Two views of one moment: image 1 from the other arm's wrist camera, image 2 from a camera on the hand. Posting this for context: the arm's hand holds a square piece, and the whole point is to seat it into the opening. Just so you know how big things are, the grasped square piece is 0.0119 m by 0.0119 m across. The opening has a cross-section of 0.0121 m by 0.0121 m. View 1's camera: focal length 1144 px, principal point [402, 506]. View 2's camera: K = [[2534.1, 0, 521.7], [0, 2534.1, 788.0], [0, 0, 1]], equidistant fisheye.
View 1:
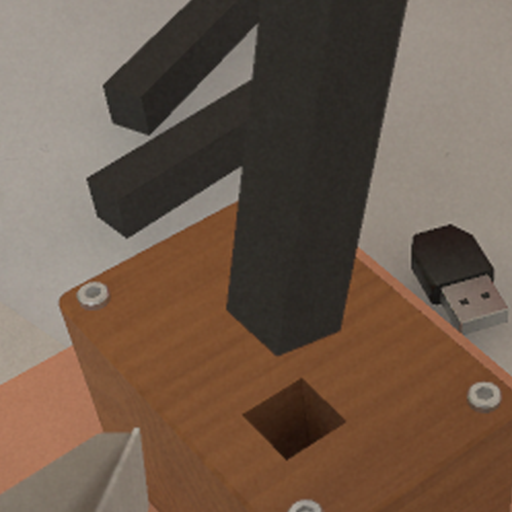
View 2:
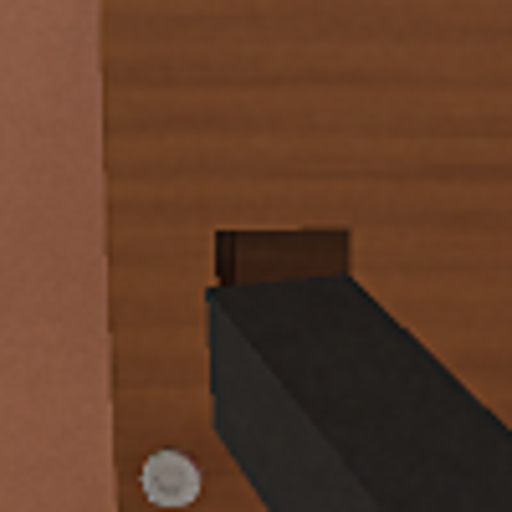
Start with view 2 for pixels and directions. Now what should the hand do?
Tilt the square piece's rear end 15° left, pivoting on its leading end. Shift the square piece 0.6 mm left. Then slide it straight in.
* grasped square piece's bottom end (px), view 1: [283, 320]
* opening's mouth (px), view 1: [294, 418]
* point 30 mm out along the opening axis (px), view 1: [276, 281]
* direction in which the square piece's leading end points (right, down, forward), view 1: [-0.20, 0.68, 0.71]
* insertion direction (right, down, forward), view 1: [0.01, 0.57, 0.82]
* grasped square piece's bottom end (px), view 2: [280, 350]
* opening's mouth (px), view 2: [284, 295]
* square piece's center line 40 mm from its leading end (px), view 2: [408, 504]
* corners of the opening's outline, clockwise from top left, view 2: [215, 229], [351, 228], [352, 359], [218, 360]
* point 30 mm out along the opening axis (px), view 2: [268, 384]
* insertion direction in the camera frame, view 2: [-0.05, -0.42, 0.91]
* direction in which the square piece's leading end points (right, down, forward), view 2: [-0.30, -0.41, 0.86]
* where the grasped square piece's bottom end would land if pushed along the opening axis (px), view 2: [290, 290]
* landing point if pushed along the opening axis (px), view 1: [295, 414]
